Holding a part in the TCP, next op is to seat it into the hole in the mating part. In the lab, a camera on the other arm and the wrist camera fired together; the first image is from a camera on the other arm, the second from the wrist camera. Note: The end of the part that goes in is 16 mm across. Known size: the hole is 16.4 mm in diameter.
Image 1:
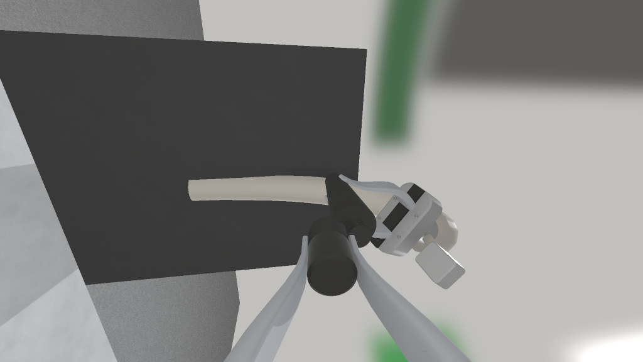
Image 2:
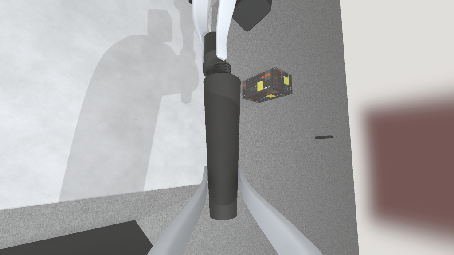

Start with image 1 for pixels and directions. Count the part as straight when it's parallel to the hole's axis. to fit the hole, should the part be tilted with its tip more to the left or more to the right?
left
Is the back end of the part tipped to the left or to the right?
left
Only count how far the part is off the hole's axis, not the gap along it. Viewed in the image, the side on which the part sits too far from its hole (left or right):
Right
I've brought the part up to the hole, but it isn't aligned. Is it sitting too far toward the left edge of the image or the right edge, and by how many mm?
The right edge, 18.3 mm
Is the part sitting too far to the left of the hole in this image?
No
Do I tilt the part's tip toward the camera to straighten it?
Yes.
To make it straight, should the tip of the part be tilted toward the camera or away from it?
The tip should be tilted 2.7° toward the camera.
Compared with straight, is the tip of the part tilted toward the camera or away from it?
The tip is tilted 2.7° away from the camera.
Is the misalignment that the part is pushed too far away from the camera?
Yes
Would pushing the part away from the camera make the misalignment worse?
Yes
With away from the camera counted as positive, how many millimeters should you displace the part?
-11.7 mm
